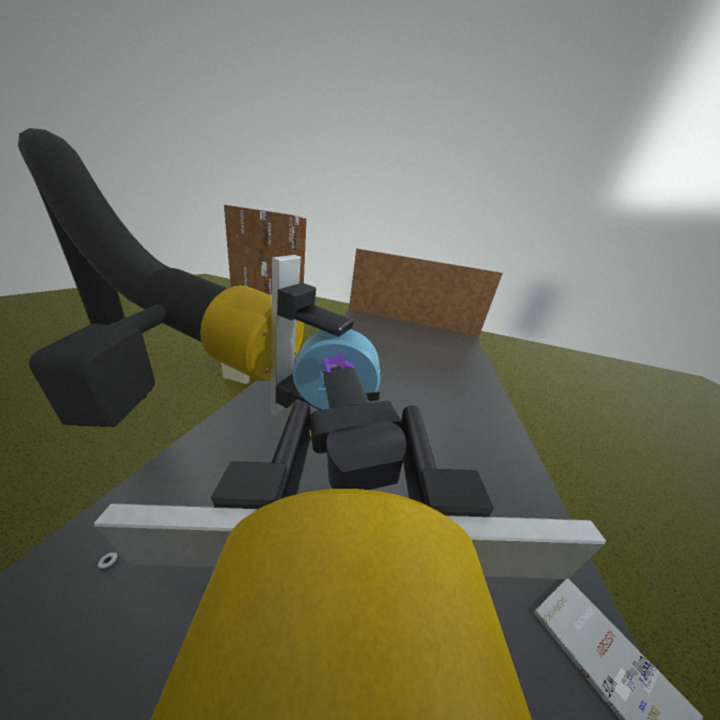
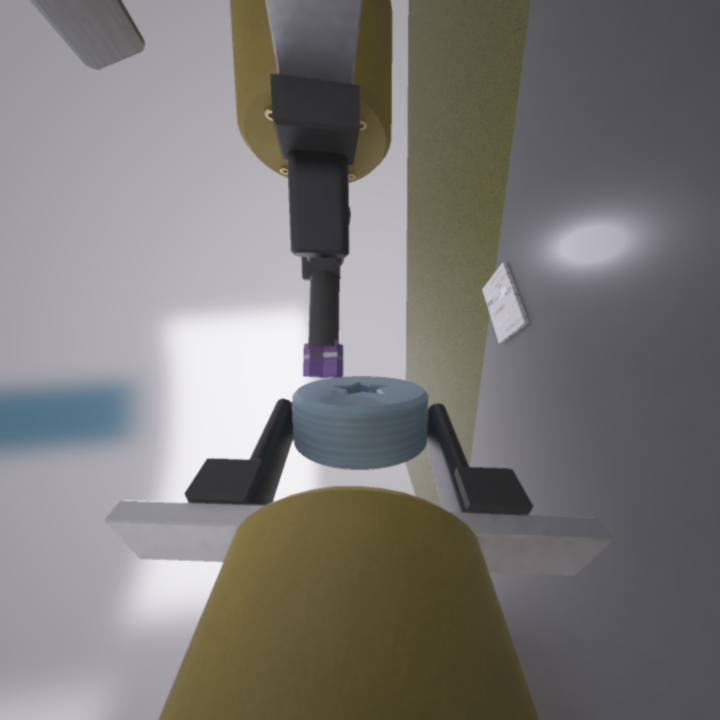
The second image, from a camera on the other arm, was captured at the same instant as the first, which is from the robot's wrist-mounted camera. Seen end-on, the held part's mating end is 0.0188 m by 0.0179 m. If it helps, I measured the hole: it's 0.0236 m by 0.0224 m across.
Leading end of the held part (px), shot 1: [336, 364]
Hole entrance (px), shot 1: [335, 381]
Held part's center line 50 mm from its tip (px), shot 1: [354, 421]
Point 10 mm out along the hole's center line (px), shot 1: [333, 390]
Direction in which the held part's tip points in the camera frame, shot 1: [-0.24, -0.53, 0.81]
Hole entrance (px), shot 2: [362, 387]
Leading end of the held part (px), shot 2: [322, 376]
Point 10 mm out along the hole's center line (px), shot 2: [361, 366]
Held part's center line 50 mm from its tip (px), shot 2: [325, 272]
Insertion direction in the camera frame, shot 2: [0.01, 0.99, 0.12]
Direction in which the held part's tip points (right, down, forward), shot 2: [0.00, 0.99, -0.14]
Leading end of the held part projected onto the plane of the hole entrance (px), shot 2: [323, 388]
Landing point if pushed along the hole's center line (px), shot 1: [337, 359]
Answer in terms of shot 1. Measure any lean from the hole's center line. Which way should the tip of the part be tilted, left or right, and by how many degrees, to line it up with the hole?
Right, 15 degrees
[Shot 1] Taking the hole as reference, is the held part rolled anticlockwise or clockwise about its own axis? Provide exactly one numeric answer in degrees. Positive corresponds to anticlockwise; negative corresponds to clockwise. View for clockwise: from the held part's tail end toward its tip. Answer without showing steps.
4
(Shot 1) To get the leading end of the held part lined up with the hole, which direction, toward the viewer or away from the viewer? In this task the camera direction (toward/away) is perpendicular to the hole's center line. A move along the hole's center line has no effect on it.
Away
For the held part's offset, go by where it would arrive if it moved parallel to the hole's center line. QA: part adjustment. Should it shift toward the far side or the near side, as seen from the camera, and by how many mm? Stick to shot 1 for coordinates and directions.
Far side, 18 mm
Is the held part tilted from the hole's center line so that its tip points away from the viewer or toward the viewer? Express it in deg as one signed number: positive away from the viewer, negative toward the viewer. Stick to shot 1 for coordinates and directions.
0
